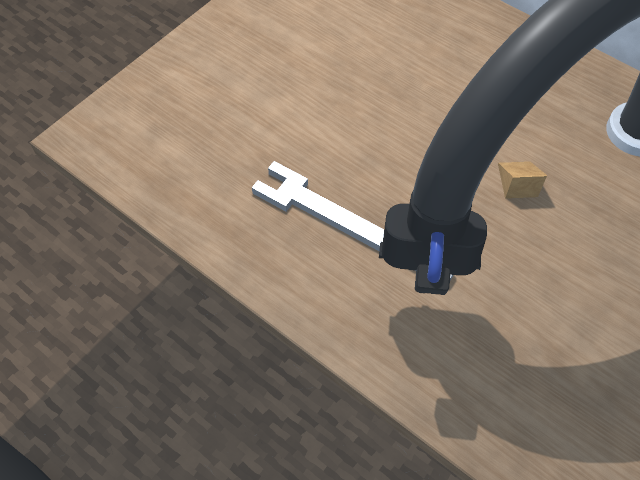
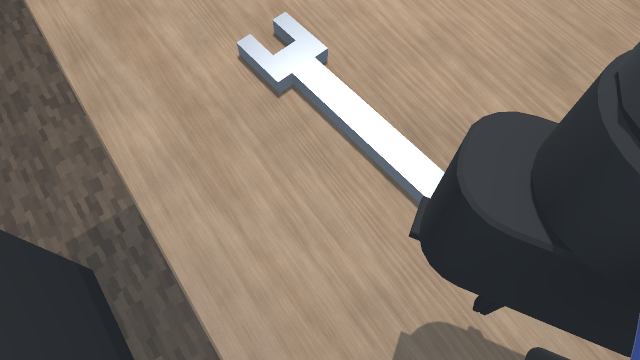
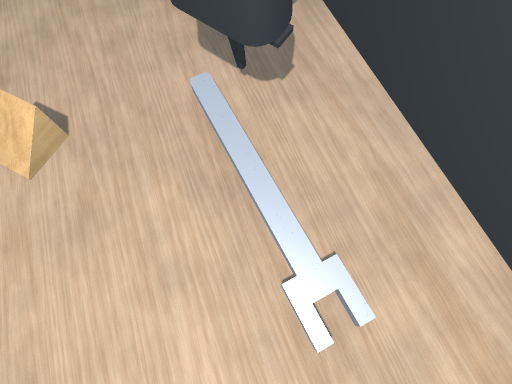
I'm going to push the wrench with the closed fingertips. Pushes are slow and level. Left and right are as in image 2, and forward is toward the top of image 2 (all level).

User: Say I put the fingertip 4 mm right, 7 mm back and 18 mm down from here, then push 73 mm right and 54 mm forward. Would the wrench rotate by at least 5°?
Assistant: Yes
